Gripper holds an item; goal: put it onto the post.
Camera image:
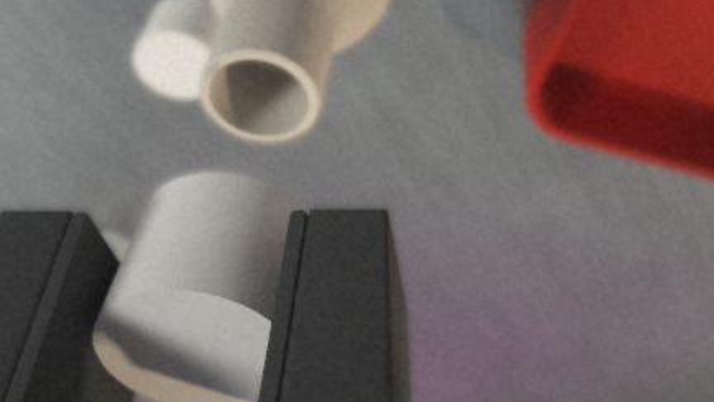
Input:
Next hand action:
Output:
Shift the item 1.5 mm to the left and 3.2 mm nearer to the camera. Then push it straight on.

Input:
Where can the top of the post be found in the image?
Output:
[258, 99]

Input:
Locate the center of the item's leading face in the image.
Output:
[232, 235]

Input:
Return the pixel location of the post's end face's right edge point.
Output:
[318, 116]

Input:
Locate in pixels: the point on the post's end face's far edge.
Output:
[246, 140]

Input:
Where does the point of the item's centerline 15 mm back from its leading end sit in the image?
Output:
[196, 353]

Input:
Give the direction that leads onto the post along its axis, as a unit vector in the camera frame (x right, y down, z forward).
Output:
[0.06, -0.65, 0.76]

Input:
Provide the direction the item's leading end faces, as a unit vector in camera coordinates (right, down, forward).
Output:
[0.06, -0.62, 0.78]

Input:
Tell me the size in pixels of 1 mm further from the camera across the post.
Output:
6.1

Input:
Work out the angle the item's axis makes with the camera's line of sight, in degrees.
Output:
49.6°

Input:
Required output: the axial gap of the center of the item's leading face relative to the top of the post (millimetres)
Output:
18.4 mm

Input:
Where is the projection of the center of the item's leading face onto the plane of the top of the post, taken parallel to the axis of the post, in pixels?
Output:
[265, 120]

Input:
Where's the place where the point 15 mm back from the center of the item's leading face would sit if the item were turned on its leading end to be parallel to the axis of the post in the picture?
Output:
[197, 356]
